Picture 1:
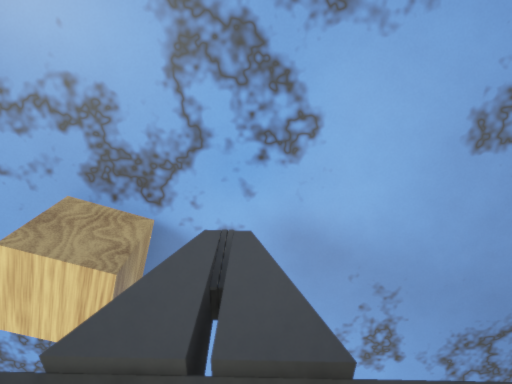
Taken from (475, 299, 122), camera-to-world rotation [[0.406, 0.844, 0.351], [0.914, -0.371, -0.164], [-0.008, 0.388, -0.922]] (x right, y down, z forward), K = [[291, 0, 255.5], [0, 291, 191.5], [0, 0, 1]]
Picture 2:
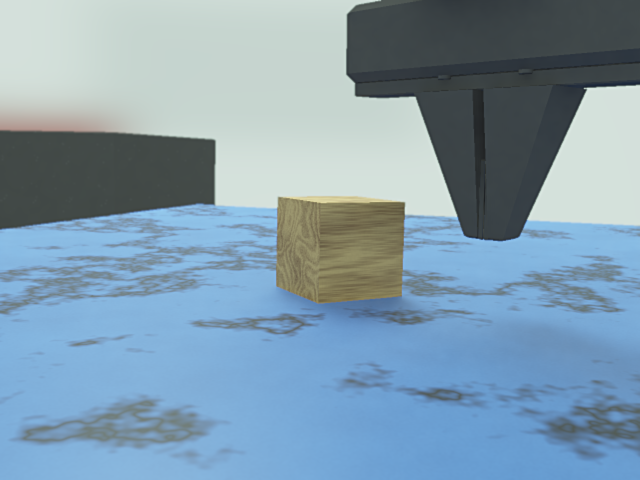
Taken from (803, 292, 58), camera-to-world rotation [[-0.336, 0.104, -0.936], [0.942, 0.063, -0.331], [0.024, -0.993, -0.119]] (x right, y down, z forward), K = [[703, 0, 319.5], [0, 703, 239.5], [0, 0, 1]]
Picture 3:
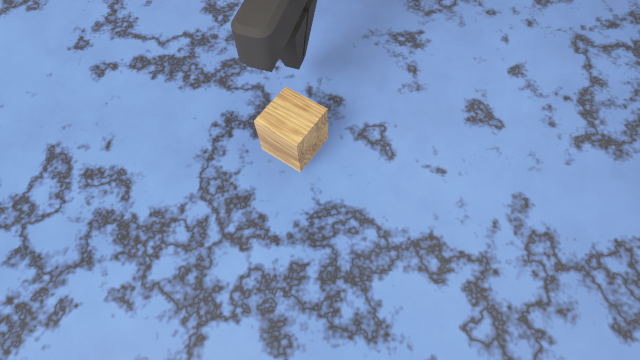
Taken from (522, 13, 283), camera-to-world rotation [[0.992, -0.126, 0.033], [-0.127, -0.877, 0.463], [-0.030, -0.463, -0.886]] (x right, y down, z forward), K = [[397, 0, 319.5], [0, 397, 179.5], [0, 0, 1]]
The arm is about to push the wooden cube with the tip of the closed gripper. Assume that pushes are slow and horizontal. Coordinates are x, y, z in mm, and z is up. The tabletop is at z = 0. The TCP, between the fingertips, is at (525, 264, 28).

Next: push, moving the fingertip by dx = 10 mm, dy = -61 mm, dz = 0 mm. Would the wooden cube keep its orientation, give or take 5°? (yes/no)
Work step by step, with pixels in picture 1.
The push goes from (228, 243) to (109, 310).
In picture 1, it goes mostly left.
The center of mass is at (84, 268). Projected to the push's height, it's at (73, 281).
The push's line passes below the center of mass.
Pushing left, below the center of mass, turns it clockwise.
Answer: no

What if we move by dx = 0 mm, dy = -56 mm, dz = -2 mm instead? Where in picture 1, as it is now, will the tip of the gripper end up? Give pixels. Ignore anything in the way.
(108, 286)
